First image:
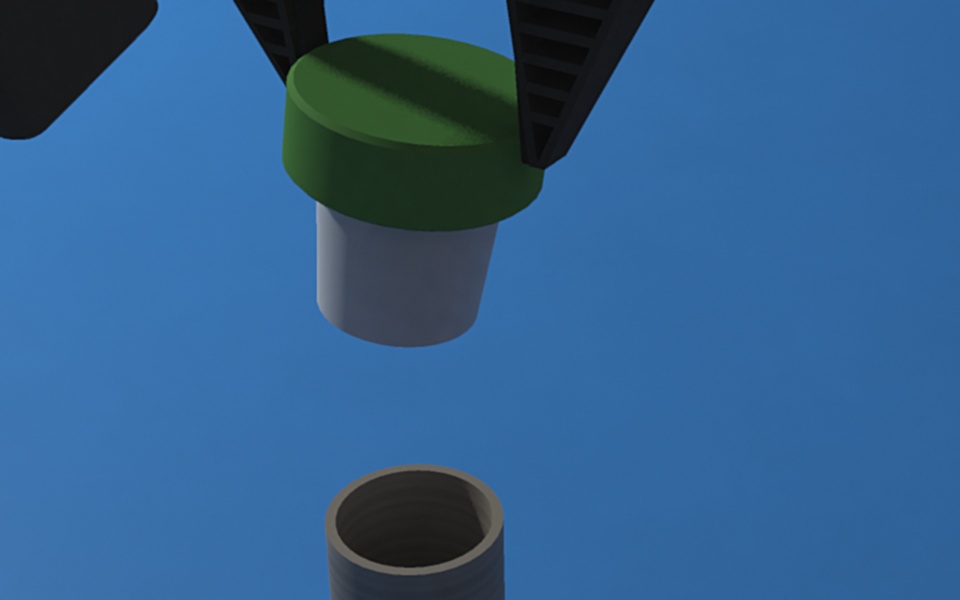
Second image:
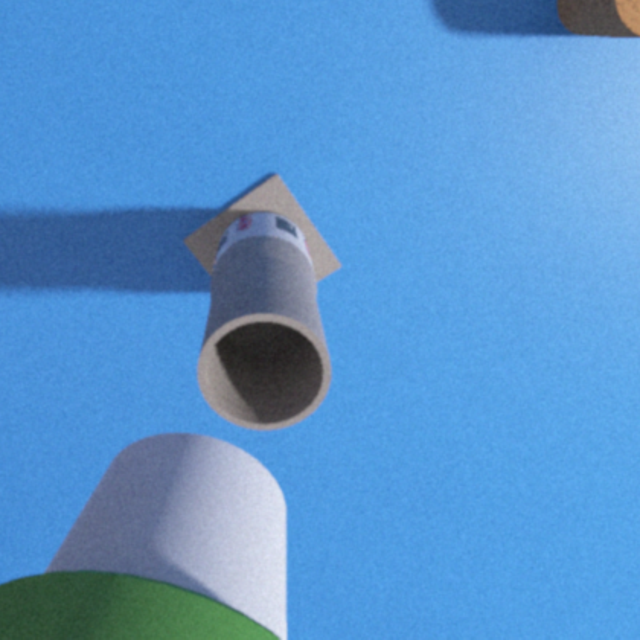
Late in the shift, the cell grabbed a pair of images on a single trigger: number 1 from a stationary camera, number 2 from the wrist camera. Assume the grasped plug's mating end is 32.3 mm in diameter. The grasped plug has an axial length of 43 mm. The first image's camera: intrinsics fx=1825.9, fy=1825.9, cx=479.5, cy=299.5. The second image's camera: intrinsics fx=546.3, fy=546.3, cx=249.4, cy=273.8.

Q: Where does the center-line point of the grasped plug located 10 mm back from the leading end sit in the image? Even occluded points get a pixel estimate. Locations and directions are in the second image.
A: (177, 562)

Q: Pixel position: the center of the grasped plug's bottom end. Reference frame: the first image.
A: (397, 302)

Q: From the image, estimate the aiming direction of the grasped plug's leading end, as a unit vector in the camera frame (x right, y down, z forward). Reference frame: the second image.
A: [0.13, -0.43, 0.89]

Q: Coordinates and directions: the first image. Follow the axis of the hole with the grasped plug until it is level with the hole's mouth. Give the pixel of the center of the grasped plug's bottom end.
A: (411, 577)

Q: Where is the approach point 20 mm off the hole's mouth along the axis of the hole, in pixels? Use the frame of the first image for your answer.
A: (410, 438)

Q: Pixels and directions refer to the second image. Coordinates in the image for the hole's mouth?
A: (264, 374)

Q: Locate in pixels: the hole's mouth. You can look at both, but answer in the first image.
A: (414, 517)

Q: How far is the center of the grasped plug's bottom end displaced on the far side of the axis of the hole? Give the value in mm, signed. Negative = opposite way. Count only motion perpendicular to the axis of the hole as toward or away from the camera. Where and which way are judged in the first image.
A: -19.1

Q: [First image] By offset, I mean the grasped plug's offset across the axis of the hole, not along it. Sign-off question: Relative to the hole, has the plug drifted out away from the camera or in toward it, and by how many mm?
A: In toward the camera, 19.1 mm

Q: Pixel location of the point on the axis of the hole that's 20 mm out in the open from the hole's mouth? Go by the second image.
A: (264, 418)

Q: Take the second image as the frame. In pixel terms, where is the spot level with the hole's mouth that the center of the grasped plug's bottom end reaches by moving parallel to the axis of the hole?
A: (220, 324)

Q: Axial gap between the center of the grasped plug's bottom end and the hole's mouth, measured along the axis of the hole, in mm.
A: 63.6 mm

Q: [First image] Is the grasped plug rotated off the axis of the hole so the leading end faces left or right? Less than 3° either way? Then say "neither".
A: Left

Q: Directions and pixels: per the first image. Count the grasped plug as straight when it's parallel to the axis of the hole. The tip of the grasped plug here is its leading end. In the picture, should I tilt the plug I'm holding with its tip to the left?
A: No

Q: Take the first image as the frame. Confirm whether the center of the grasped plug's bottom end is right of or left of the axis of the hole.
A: Left

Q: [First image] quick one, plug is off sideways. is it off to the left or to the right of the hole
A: to the left

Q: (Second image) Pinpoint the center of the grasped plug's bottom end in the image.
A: (193, 504)

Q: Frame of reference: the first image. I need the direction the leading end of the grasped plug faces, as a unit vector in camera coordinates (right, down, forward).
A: [-0.12, 0.85, 0.52]

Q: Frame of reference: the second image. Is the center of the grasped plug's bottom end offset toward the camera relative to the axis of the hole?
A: Yes
